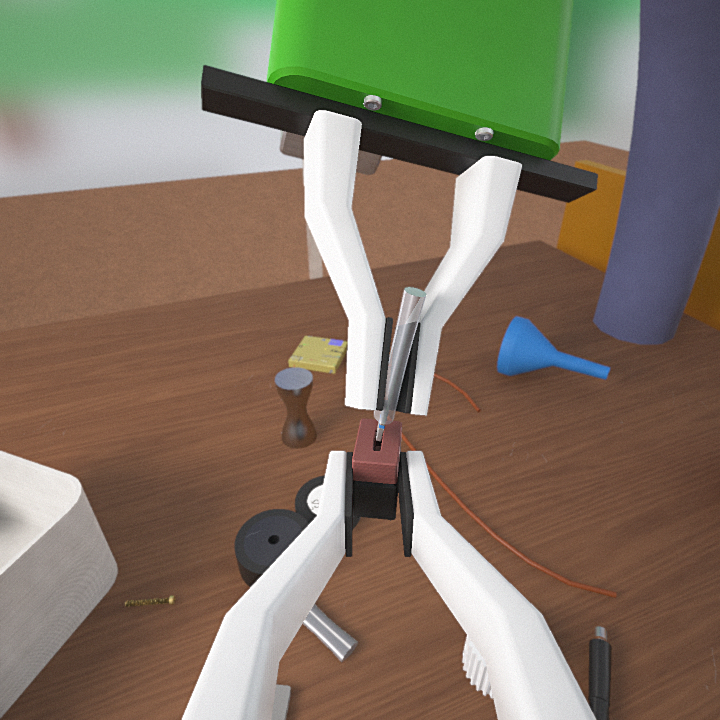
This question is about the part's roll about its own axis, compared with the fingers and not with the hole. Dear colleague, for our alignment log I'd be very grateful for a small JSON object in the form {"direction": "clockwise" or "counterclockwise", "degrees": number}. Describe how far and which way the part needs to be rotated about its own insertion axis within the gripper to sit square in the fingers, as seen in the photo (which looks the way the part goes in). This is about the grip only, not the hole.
{"direction": "counterclockwise", "degrees": 18.1}
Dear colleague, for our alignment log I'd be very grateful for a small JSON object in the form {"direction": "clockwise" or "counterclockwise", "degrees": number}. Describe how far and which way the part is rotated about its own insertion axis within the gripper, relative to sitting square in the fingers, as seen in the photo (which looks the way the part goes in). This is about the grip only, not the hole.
{"direction": "clockwise", "degrees": 18.1}
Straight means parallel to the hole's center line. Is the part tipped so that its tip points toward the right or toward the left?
Its tip points toward the left.
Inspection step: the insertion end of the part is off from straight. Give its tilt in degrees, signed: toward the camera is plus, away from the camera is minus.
12.6°
